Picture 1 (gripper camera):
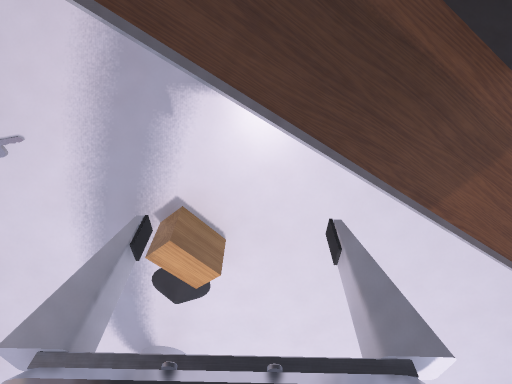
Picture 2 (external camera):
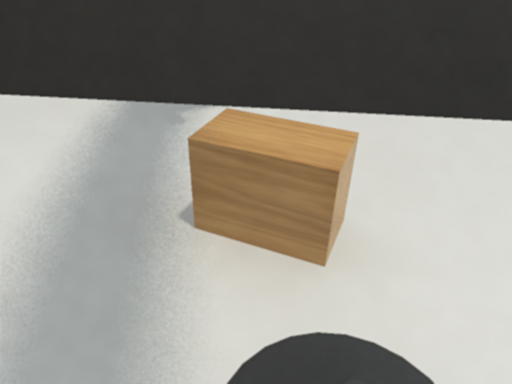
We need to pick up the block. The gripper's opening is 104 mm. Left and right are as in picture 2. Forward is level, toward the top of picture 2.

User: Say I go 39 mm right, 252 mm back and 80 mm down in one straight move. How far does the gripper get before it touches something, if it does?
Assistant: All the way
